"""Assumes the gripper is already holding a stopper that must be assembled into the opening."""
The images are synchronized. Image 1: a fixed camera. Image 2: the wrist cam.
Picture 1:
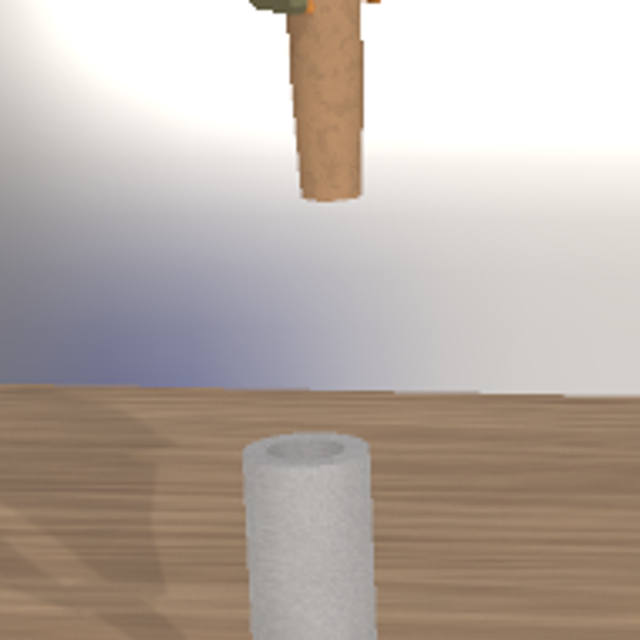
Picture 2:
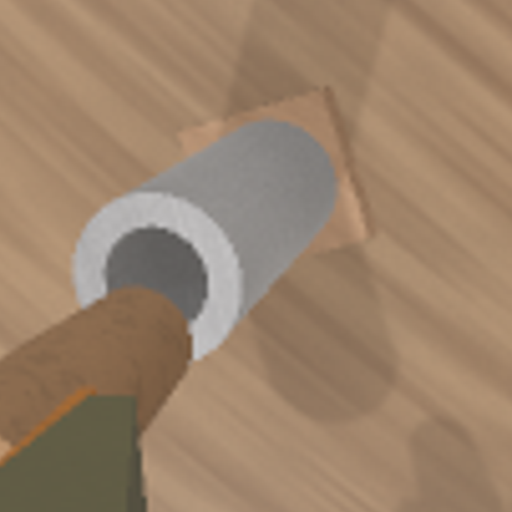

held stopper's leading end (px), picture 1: [331, 195]
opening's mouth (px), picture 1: [305, 449]
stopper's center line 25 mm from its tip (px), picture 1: [324, 30]
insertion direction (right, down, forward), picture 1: [0.04, 0.93, 0.36]
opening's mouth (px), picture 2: [155, 280]
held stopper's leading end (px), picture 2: [139, 340]
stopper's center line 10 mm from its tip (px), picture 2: [99, 377]
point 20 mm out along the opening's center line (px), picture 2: [95, 330]
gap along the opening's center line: 37 mm
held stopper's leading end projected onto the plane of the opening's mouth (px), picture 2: [246, 242]
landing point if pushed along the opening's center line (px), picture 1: [341, 430]

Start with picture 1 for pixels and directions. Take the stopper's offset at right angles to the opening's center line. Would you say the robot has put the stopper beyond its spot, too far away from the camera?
Yes

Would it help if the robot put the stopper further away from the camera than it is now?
No

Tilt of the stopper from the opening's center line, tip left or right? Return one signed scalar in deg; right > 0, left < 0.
0.0
